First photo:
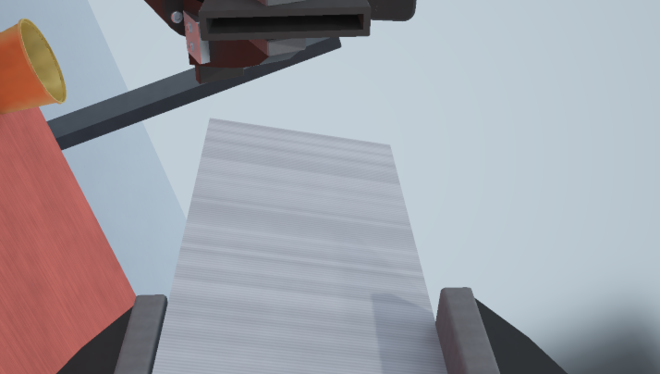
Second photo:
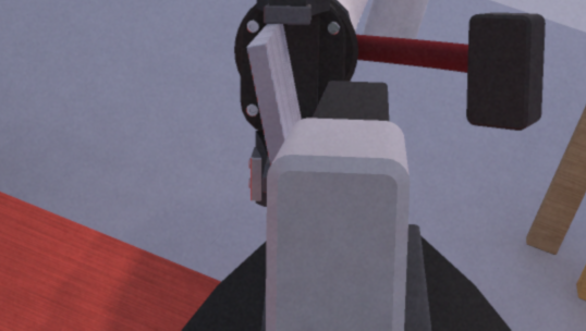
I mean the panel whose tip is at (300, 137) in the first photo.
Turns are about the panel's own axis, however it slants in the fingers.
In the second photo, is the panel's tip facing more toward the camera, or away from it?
Toward

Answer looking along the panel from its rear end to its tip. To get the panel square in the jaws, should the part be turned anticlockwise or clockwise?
Anticlockwise

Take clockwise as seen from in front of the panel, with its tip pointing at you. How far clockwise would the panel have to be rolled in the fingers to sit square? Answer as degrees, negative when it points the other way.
12

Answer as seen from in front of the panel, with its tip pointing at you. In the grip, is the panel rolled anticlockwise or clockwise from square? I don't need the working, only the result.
Anticlockwise

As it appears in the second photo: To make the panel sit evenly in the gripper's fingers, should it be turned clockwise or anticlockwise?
Clockwise
